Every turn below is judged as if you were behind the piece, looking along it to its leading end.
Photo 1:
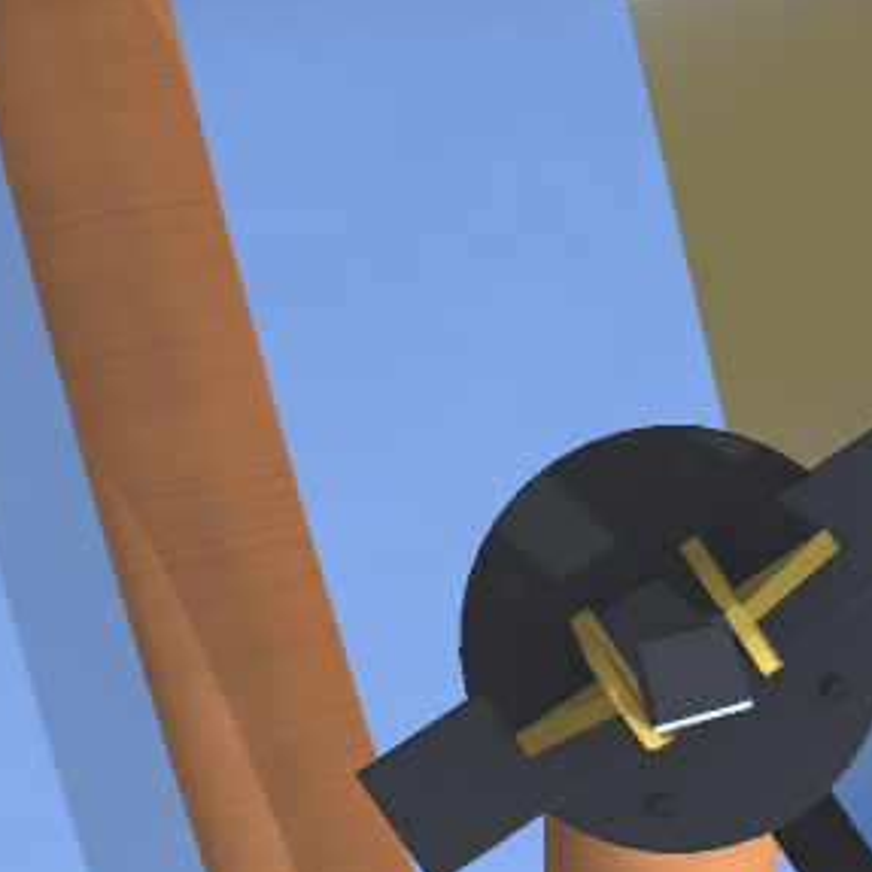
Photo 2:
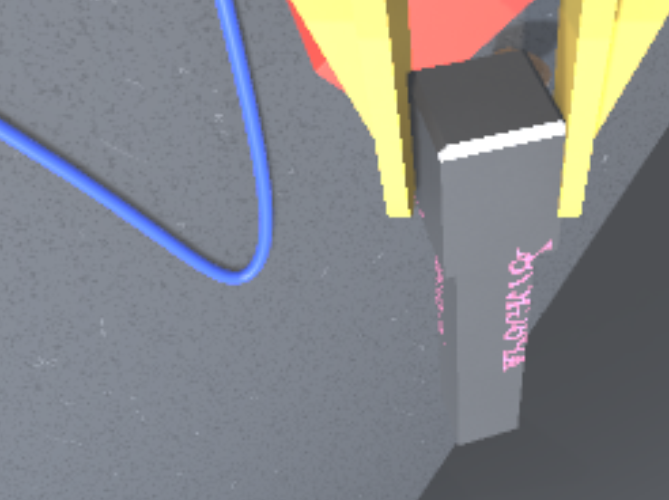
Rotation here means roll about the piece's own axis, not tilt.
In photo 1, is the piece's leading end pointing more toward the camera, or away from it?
Toward
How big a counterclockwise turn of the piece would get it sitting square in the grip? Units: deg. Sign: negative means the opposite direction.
-18.3
